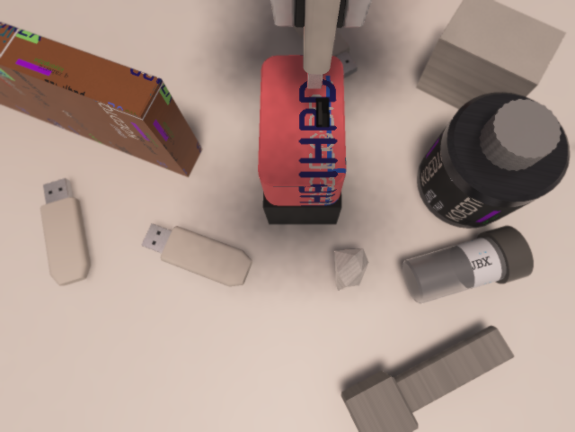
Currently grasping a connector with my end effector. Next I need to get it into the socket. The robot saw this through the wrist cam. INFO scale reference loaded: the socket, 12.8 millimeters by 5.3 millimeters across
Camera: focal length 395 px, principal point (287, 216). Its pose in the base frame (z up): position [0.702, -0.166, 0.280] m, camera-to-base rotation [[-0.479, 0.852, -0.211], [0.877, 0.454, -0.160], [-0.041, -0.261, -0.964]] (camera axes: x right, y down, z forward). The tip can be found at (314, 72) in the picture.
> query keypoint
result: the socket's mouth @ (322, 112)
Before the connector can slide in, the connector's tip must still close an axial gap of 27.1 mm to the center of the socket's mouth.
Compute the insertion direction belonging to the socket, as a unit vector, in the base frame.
[0.00, 0.00, -1.00]
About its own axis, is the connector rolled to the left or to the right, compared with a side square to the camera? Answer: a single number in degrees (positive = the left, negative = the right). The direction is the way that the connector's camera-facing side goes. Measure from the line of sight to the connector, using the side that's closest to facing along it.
-4
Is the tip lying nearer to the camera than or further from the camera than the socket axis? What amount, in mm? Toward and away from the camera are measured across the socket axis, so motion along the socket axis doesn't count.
1.6 mm nearer
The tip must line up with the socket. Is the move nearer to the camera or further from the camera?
further
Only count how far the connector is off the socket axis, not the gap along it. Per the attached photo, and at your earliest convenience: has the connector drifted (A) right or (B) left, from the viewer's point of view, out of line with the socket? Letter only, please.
B
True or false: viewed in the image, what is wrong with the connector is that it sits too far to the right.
False
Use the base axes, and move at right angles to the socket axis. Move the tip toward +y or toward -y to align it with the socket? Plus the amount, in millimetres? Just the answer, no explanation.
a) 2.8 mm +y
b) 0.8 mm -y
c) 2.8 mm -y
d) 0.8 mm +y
a
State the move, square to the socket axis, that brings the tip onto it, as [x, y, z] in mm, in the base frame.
[-3.0, 2.8, 0.0]
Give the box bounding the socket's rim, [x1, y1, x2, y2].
[315, 97, 329, 127]
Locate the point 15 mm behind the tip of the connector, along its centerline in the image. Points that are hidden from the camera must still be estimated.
(317, 40)
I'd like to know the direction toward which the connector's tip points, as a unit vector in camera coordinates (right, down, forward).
[0.01, 0.25, 0.97]
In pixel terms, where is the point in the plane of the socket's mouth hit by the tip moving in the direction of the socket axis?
(312, 115)
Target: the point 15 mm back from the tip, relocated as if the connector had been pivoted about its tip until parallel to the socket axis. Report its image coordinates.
(315, 39)
